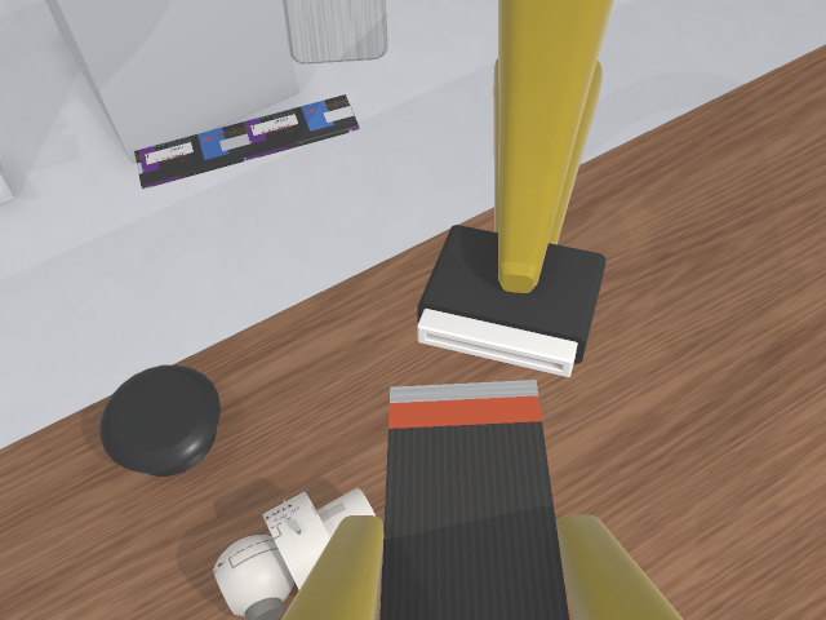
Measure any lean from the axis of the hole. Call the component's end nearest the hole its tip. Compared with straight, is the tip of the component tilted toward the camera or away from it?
The tip is tilted 11.9° away from the camera.
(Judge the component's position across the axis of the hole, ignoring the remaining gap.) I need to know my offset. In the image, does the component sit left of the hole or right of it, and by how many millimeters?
Left of it, 3.3 mm
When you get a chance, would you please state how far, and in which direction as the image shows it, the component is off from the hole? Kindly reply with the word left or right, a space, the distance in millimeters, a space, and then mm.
left 3.3 mm
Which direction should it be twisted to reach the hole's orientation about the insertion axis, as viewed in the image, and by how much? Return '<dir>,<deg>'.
clockwise,4.4
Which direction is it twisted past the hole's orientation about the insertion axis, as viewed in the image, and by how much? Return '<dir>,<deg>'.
counterclockwise,4.4
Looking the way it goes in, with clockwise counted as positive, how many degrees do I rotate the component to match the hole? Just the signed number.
+4.4
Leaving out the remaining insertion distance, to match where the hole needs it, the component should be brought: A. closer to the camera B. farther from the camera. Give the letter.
B
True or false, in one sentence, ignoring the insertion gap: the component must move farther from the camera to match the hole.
True, it must move farther from the camera.
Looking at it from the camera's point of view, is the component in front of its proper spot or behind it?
front
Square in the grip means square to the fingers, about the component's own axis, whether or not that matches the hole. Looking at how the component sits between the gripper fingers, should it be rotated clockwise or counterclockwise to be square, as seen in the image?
Clockwise
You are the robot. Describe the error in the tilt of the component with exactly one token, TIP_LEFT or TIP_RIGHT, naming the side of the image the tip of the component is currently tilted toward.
TIP_LEFT
